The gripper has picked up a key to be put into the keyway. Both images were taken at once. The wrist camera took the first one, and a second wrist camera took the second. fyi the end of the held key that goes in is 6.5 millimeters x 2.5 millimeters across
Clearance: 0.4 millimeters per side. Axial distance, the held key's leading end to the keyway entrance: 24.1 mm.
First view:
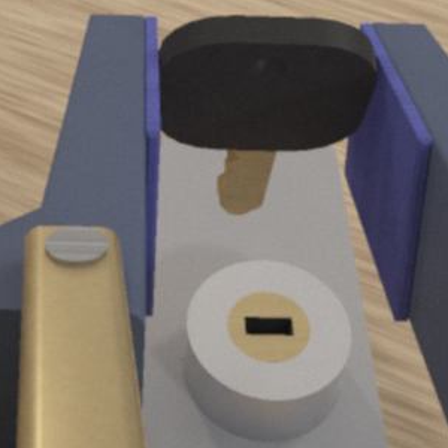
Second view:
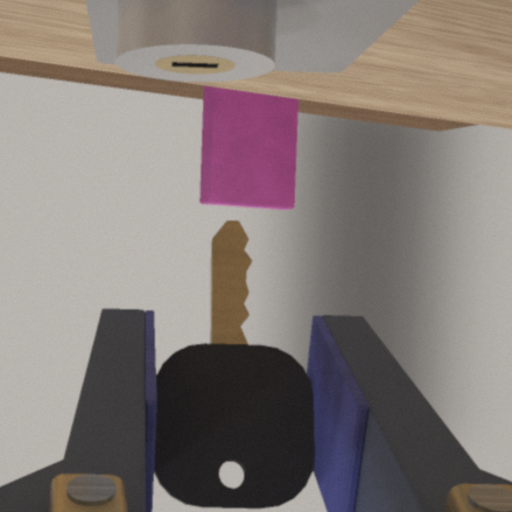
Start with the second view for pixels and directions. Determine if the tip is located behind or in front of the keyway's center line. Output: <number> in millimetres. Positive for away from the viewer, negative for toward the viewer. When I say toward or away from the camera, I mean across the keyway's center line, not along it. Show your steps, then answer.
The second view: tip at (232, 223), keyway at (195, 64)
The first view: tip at (235, 206), keyway at (268, 326)
Let g be the gap along the axis, d the offset away from the second view's camera, and s the offset to the right in the second view
s ≈ 6.6 mm
In the second view it looks 24.0 mm out along the axis: 0.97 g + 0.22 d - 0.01 s = 24.0
In the first view it looks 14.7 mm out along the axis: 0.59 g + 0.77 d - 0.24 s = 14.7
Solving: g = 24.2 mm, d = 2.6 mm
Answer: 2.6
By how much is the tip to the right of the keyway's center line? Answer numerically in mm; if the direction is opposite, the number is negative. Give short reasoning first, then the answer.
Tip at (232, 223), keyway at (195, 64)
Gap along the axis ≈ 24.1 mm
Pushed straight in, it lands at (237, 69)
Its miss has a component of 42.6 px to the right
Scale that way ≈ 6.43 px/mm
Offset = 42.6 / 6.43 = 6.6 mm
Answer: 6.6
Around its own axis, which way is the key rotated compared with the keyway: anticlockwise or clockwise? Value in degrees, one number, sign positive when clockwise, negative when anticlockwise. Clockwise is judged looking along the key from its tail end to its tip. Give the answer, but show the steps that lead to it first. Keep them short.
Across its tip, its midline runs from (226, 222) to (238, 223)
Matched to the keyway, that would run from (226, 222) to (238, 223)
So it's rolled about 0°
Answer: 0
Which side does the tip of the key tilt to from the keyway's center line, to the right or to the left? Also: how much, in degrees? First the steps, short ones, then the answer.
Tip at (232, 223)
30 mm back along its center line: (231, 412)
If it were straight, that would be at (225, 411)
The difference has a component of 4.8 px to the right
At about 6.49 px/mm, that's 4.8 / 6.49 = 0.7 mm
Its tail end leans asin(0.7 / 30) = 1° that way, so its tip points to the left
Answer: 1° left
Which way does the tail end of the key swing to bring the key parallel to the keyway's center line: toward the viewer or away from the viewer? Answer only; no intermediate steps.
Away
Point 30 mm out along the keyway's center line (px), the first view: (291, 189)
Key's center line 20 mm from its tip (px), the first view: (251, 137)
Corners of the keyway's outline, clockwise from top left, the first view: (244, 316), (291, 317), (293, 336), (245, 334)
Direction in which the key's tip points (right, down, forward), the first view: [-0.04, 0.57, 0.82]
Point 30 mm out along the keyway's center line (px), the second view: (188, 259)
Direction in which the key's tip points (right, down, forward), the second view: [0.02, -0.97, 0.25]
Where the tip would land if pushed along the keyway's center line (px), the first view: (222, 313)
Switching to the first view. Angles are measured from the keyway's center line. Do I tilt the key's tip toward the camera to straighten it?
Yes.
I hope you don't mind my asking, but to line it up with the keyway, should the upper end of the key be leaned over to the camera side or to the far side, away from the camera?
Far side
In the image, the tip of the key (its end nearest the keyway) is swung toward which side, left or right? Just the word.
left
